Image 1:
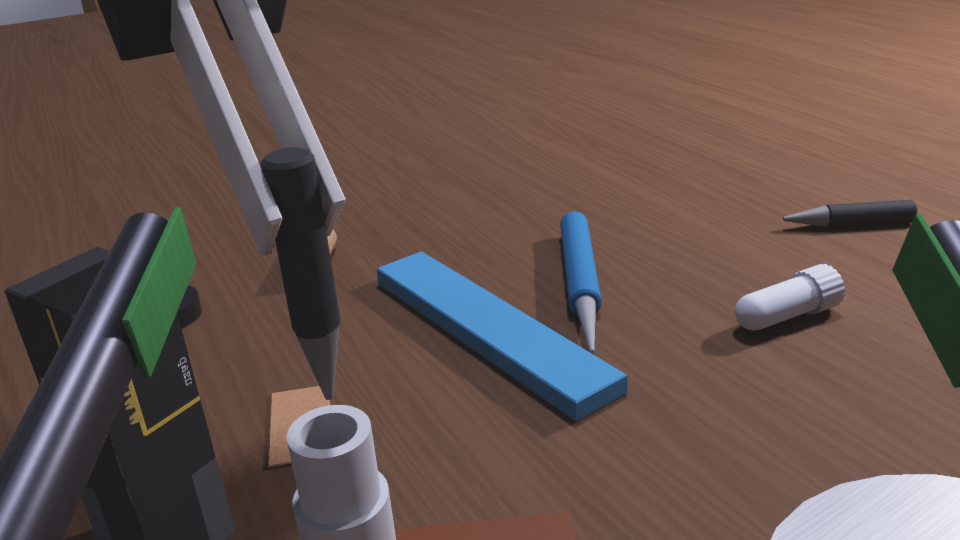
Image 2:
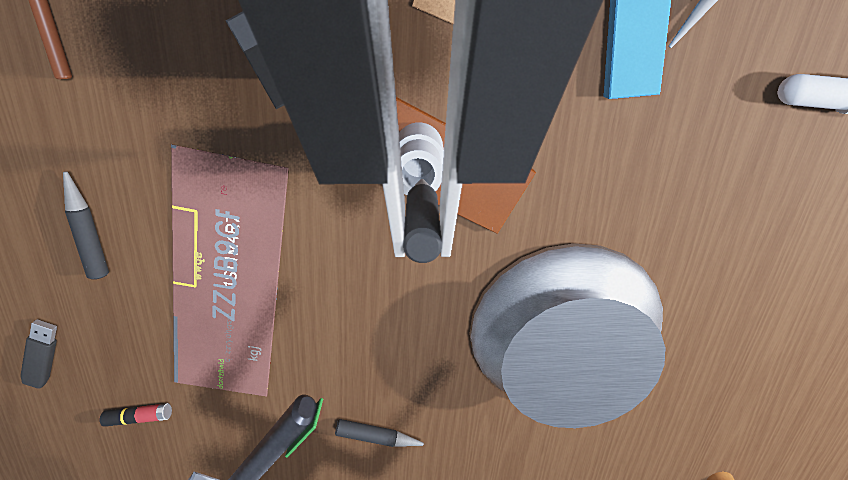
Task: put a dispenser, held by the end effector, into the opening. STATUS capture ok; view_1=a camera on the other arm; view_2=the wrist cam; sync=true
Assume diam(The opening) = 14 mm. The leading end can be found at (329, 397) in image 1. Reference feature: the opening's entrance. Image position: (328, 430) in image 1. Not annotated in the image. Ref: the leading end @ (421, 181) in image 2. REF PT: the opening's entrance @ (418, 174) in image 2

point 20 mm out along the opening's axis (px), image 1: (316, 362)
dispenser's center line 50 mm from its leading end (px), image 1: (295, 207)
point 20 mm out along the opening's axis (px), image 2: (417, 189)
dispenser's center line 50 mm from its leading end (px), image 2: (422, 230)
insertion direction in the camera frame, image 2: [-0.01, -0.42, 0.91]
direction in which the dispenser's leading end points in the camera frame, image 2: [-0.01, -0.42, 0.91]
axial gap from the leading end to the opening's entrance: 9.3 mm
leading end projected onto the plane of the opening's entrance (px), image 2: (421, 174)
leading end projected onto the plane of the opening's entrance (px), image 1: (334, 428)
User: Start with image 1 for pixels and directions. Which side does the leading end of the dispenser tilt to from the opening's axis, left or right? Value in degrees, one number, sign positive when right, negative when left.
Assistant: -0.1
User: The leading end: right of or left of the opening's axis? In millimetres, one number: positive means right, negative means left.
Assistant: +1.5
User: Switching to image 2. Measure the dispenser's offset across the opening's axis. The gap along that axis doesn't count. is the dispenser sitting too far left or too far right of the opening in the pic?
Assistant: too far right
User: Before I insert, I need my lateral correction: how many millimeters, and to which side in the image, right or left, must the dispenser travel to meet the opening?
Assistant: 1.6 mm, left
